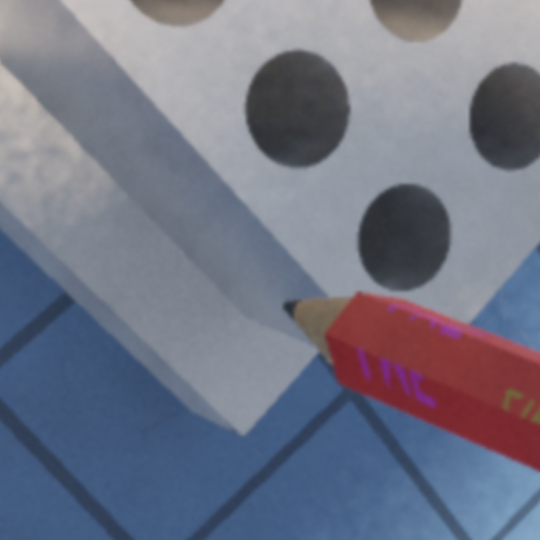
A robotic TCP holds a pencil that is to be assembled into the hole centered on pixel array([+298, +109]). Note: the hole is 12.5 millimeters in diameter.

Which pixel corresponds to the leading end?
(287, 306)
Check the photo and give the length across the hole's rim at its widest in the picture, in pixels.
119 px
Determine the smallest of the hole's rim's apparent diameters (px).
104 px
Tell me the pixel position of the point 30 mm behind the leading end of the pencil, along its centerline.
(466, 380)
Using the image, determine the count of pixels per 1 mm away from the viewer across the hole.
8.6
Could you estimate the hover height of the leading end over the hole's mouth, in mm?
15.0 mm
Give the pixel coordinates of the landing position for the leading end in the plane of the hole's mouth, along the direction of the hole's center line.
(207, 273)
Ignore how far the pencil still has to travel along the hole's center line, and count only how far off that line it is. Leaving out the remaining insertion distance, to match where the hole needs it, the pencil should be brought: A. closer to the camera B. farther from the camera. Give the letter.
B
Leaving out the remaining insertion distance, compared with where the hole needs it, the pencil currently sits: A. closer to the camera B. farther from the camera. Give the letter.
A
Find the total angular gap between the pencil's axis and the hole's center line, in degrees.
0.0°
